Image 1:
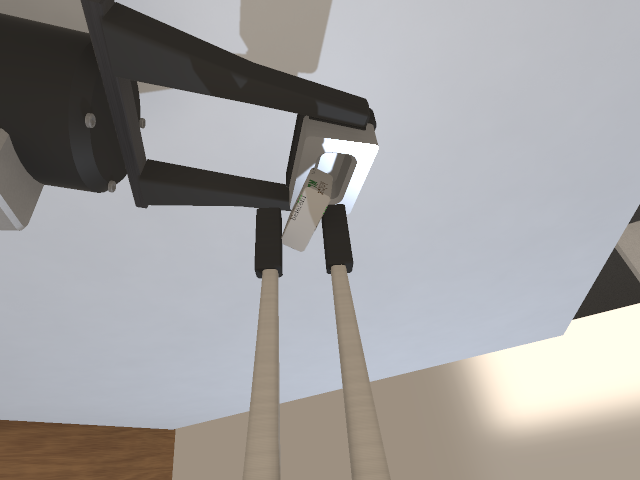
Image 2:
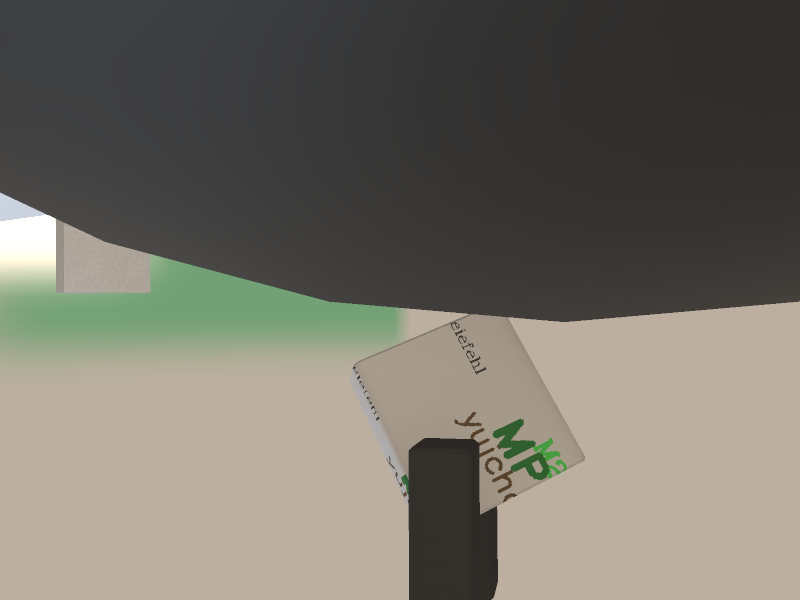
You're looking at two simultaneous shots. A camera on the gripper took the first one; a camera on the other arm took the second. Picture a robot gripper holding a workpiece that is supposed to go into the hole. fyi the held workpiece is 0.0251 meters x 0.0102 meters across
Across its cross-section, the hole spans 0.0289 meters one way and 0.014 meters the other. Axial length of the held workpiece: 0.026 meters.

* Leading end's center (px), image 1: (310, 196)
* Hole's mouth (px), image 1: (330, 180)
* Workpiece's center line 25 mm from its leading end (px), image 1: (304, 220)
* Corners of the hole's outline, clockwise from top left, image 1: (322, 154), (354, 158), (337, 202), (309, 200)
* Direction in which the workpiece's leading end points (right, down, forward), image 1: [0.07, -0.45, 0.89]
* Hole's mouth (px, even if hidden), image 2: (422, 275)
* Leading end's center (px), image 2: (424, 341)
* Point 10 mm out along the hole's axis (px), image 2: (423, 334)
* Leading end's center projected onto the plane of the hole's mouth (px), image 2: (423, 269)
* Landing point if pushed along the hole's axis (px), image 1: (309, 178)

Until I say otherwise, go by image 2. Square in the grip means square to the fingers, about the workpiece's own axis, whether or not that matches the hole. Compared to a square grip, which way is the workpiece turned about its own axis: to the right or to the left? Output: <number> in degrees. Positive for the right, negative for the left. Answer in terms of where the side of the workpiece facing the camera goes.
+27

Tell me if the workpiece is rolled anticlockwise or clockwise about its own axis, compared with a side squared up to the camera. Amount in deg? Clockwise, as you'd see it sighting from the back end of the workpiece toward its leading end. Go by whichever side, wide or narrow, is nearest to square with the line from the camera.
Clockwise, 17°

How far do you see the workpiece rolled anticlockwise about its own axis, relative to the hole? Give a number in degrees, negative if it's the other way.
-13

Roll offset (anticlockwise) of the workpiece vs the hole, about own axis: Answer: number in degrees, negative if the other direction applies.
-13

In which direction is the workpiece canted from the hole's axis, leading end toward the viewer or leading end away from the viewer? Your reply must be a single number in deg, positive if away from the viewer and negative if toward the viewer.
+14

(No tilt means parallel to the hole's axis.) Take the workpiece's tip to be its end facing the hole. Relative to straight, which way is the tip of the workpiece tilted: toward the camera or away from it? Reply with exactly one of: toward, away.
away

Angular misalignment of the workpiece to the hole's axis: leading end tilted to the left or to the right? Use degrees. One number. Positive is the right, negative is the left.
-26

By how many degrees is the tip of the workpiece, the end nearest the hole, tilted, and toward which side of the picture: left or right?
26° to the left

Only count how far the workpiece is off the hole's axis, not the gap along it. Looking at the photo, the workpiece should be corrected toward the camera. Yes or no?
No

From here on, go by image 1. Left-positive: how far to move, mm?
-9 mm

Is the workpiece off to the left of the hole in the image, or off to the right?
It's off to the left.
